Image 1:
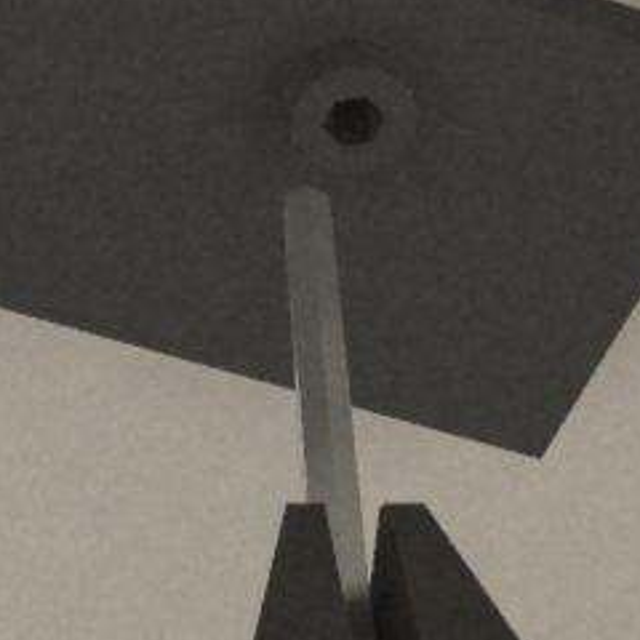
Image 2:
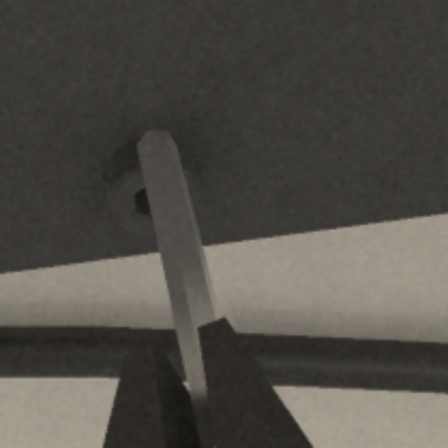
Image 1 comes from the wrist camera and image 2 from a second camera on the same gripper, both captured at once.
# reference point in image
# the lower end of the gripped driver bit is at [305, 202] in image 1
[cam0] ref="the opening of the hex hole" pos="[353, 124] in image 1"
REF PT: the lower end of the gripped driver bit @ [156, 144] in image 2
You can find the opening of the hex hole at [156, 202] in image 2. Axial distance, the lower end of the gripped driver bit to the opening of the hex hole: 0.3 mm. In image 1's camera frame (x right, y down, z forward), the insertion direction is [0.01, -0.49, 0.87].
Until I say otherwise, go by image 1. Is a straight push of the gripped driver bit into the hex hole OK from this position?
No. Swing the gripped driver bit's rear end 4 degrees right and 5 degrees closer to the camera, pivoting on its tip. Roll it 19 degrees clockwise, as seen from its rear end. Shift the gripped driver bit 4.4 mm right and 5.3 mm closer to the camera. Then push it straight in.
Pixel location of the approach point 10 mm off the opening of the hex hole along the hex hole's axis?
[374, 207]
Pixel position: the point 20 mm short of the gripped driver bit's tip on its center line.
[324, 412]
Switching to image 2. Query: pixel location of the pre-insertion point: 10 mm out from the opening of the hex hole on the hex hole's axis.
[169, 275]
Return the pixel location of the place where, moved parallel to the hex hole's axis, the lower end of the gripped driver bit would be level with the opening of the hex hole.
[155, 142]
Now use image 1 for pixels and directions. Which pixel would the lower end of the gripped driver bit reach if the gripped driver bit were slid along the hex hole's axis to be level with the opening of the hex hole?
[305, 200]
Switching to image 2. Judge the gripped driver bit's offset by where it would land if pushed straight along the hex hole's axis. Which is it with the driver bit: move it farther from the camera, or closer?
Move it farther from the camera, 6.9 mm.
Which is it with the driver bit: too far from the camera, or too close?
Too close to the camera, 6.9 mm.
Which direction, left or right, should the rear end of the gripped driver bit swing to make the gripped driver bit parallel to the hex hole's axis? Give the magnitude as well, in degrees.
1 degree left
